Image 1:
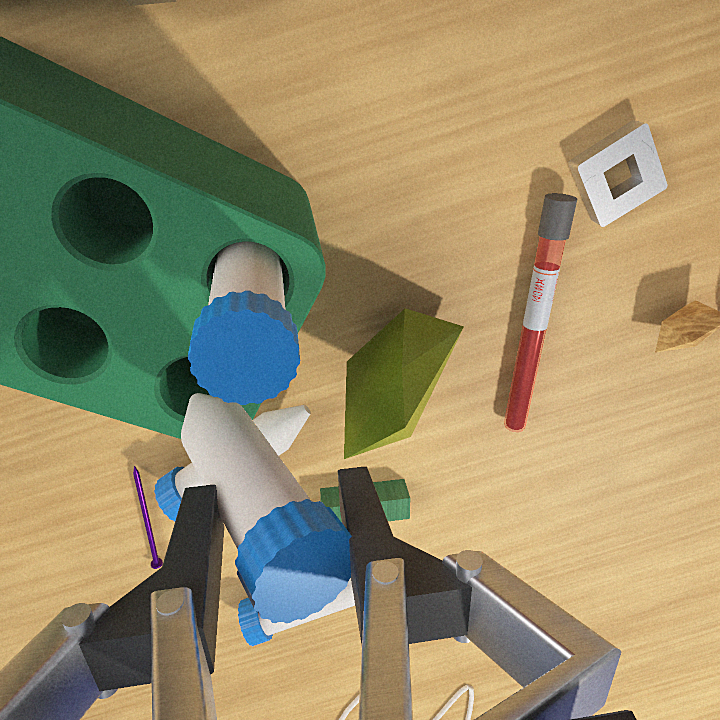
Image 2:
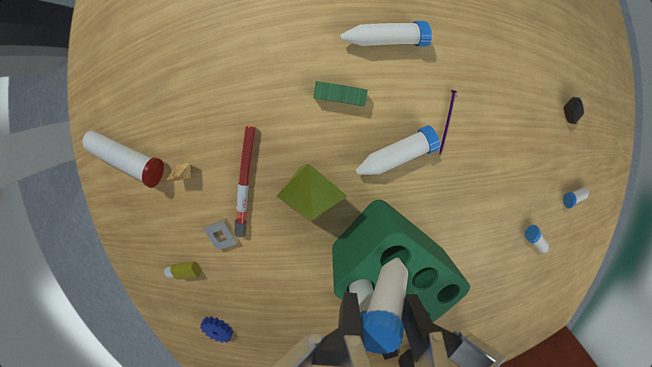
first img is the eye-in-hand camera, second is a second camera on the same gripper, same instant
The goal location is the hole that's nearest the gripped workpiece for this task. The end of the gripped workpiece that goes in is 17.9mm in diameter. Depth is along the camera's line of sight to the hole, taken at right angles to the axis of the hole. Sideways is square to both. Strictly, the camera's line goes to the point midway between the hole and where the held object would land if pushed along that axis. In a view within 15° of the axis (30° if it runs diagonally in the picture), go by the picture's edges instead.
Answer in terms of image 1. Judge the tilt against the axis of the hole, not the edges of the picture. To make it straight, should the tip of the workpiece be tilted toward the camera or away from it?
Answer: The tip should be tilted 7° toward the camera.

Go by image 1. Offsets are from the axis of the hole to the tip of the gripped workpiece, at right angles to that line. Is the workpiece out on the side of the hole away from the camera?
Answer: Yes

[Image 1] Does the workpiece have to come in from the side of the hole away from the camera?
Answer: Yes

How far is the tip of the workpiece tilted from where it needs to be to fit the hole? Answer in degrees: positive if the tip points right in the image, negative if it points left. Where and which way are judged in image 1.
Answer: -21°

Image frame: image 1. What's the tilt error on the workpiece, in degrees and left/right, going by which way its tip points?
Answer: 21° left

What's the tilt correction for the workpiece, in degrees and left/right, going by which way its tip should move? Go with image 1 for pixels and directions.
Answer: 21° right
